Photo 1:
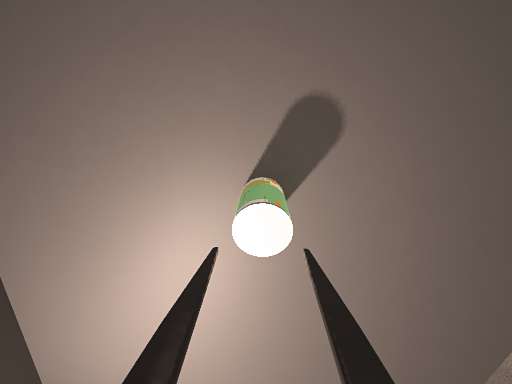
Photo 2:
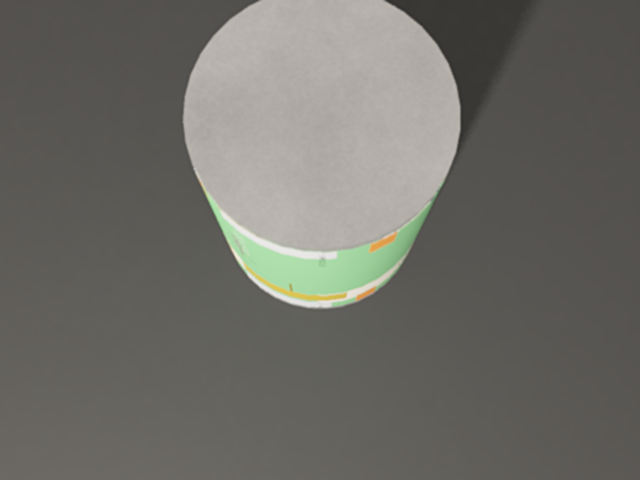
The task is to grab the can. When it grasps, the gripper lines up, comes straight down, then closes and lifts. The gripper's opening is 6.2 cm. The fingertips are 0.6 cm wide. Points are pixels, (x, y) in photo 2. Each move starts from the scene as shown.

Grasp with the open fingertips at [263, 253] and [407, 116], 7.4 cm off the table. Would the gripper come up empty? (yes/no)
yes

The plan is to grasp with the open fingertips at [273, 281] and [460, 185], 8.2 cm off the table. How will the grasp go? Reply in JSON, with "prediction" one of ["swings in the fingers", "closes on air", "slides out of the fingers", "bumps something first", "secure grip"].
{"prediction": "slides out of the fingers"}
